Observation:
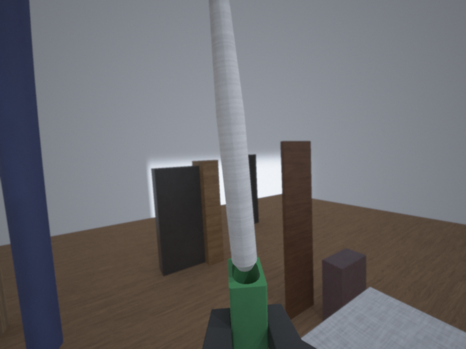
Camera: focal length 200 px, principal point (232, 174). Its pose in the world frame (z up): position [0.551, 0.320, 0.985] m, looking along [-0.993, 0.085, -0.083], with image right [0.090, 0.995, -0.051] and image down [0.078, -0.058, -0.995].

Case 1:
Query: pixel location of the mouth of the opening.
(245, 270)
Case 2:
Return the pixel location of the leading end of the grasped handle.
(244, 264)
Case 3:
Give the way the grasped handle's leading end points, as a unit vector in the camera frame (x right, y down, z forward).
[0.10, 0.98, 0.17]
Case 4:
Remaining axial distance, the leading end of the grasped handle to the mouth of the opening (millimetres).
3.0 mm
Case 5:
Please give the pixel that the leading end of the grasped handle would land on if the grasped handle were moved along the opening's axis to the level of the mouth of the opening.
(245, 270)
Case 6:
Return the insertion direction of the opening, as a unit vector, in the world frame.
[-0.08, 0.01, -1.00]
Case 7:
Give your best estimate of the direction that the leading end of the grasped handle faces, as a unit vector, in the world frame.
[-0.08, 0.06, -1.00]
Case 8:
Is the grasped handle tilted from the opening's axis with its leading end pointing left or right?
right
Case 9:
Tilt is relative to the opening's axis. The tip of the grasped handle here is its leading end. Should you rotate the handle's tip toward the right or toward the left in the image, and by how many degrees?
Toward the left, 2.8°
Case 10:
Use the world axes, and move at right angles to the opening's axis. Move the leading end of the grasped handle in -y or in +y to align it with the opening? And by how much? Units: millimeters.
+y, 0.1 mm
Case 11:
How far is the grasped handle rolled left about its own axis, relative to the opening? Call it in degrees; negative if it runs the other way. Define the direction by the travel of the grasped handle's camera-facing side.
+1.9
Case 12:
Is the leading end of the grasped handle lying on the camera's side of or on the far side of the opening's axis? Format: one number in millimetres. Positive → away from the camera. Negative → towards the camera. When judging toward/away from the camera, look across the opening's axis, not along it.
-0.2
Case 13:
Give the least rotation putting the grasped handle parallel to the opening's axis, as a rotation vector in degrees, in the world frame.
[-3, 0, 0]
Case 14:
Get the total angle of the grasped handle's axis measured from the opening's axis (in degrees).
2.8°
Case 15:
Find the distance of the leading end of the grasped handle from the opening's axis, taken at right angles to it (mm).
0.2 mm
